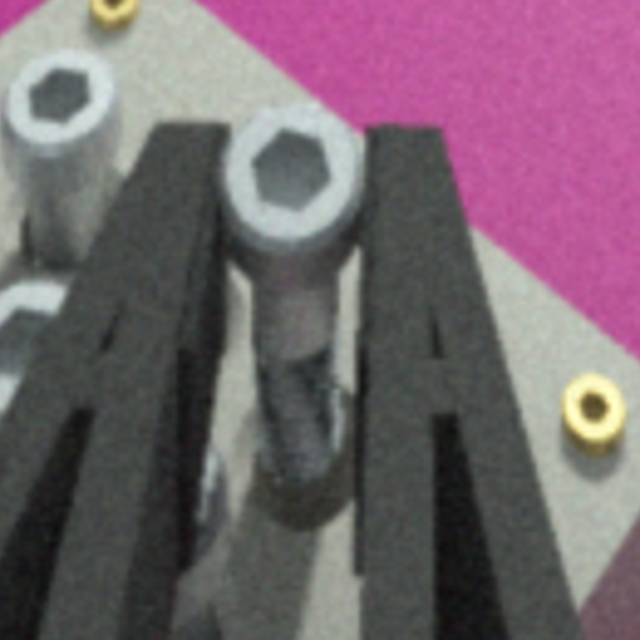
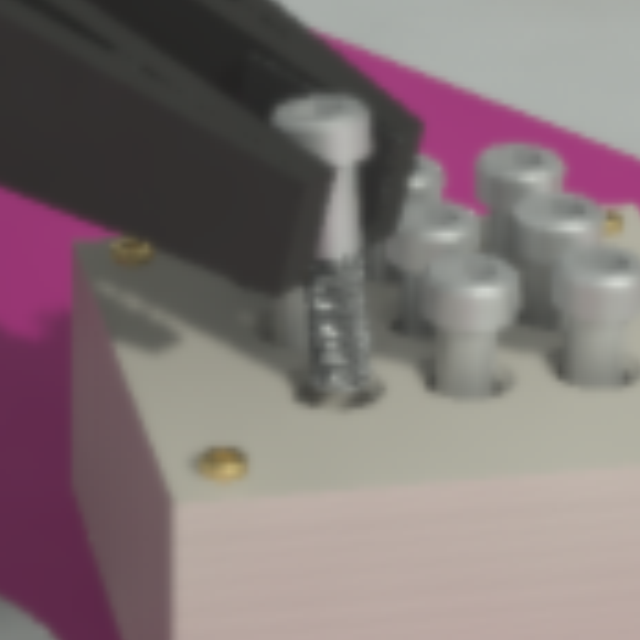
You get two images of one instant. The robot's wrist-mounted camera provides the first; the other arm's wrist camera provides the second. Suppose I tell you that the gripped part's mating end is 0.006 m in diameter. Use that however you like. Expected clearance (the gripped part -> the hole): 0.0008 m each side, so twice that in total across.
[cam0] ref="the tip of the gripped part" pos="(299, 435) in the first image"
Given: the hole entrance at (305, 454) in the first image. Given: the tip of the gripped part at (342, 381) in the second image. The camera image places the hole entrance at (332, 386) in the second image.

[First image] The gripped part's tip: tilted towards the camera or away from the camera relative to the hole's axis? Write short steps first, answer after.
Tip at (299, 435)
20 mm back along its center line: (293, 246)
If it were straight, that would be at (294, 201)
The difference has a component of 41.9 px towards the camera
At about 14.7 px/mm, that's 41.9 / 14.7 = 2.9 mm
Its tail end leans asin(2.9 / 20) = 8° that way, so its tip points away from the camera
=> Away
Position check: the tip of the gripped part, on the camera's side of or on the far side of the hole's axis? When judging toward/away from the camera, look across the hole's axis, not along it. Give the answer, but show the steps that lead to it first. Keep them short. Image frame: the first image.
The first image: tip at (299, 435), hole at (305, 454)
The second image: tip at (342, 381), hole at (332, 386)
Let g be the gap along the axis, d the offset away from the first image's camera, and s the offset to the right in the first image
s ≈ -0.4 mm
In the first image it looks 1.0 mm out along the axis: 0.58 g + 0.82 d = 1.0
In the second image it looks 0.5 mm out along the axis: 0.89 g - 0.22 d - 0.39 s = 0.5
Solving: g = 0.6 mm, d = 0.8 mm
=> Far side
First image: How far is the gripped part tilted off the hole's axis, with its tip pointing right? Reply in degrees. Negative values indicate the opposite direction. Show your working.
Tip at (299, 435)
20 mm back along its center line: (293, 246)
If it were straight, that would be at (294, 201)
The difference has a component of 1.5 px left
At about 15.27 px/mm, that's 1.5 / 15.27 = 0.1 mm
Its tail end leans asin(0.1 / 20) = 0° that way
=> 0
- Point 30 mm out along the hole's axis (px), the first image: (298, 95)
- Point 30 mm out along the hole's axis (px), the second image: (344, 94)
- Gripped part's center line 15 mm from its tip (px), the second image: (329, 234)
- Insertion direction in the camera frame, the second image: [-0.03, 0.93, 0.37]
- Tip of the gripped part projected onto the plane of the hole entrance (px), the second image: (342, 386)
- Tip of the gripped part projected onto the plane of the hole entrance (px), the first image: (299, 441)
